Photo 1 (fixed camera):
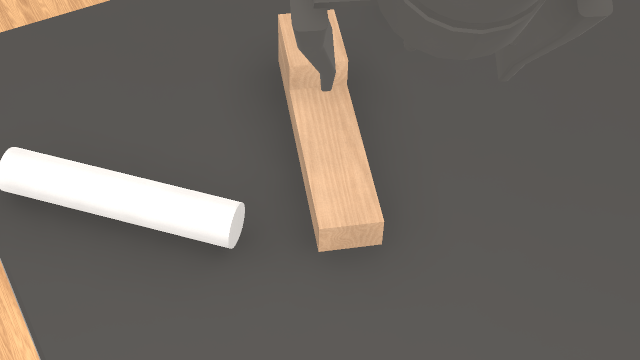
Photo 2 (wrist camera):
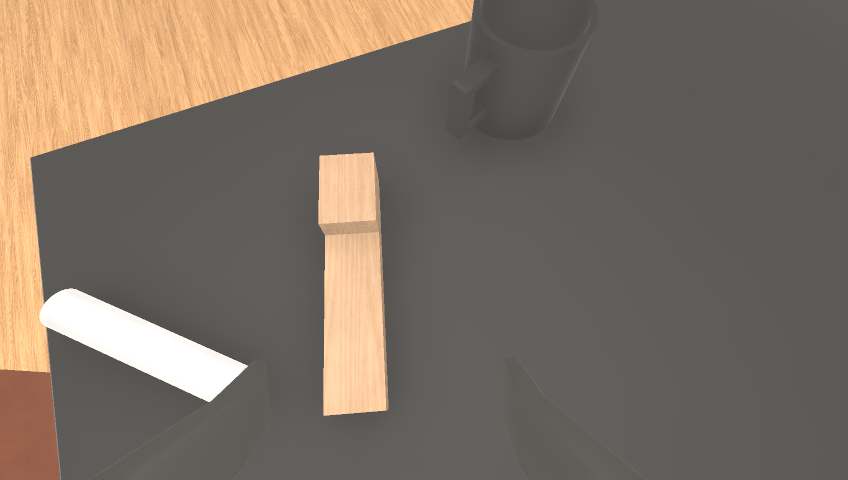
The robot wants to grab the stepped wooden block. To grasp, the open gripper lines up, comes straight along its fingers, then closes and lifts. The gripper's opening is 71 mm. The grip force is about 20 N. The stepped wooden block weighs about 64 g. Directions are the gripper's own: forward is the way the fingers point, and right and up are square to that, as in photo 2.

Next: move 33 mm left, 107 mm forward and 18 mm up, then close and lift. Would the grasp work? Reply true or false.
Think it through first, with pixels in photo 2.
Open fingertips: (277, 261) and (405, 260)
Their height above the table: 29 mm
Way in: clear.
Between the pads: nothing. They close 7 mm short of it.
Answer: false
